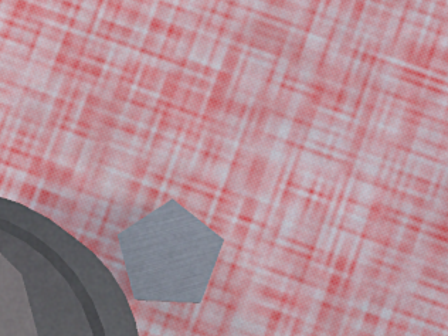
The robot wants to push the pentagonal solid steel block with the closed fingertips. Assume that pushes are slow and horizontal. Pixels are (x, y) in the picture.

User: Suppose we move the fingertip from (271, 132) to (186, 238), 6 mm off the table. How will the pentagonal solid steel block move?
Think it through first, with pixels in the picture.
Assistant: In the picture, it goes mostly down.
The center of mass is at (170, 257).
The push's line passes through the center of mass.
Pushing down, through the center of mass, slides it with almost no turn.
Answer: It slides along with almost no turn.
